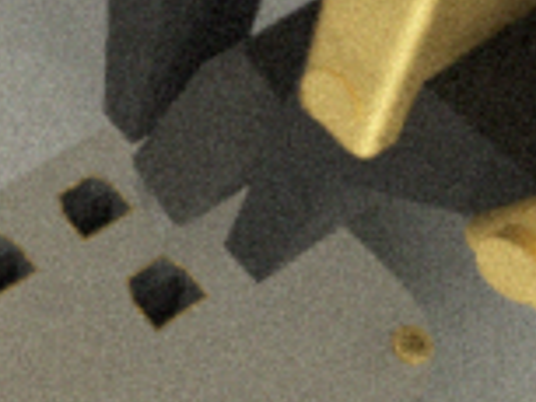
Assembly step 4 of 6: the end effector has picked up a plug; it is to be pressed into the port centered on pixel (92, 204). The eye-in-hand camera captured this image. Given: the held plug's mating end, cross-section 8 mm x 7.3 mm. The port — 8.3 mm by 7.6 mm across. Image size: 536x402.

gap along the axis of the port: 5 mm

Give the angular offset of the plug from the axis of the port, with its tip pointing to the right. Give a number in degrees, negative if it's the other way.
-11

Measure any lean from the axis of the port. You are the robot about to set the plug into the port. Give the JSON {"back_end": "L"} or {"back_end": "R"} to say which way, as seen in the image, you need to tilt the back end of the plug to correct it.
{"back_end": "L"}
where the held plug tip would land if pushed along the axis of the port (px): [162, 211]

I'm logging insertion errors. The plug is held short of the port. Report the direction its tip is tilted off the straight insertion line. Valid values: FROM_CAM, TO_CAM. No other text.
FROM_CAM

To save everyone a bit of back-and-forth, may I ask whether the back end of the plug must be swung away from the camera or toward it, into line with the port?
Away
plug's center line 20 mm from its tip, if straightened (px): [192, 108]
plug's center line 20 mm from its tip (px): [221, 142]
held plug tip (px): [167, 195]

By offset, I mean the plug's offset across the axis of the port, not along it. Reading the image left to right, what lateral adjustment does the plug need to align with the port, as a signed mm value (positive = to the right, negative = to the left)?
-10 mm

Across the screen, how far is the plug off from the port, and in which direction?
10 mm to the right
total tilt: 15 deg
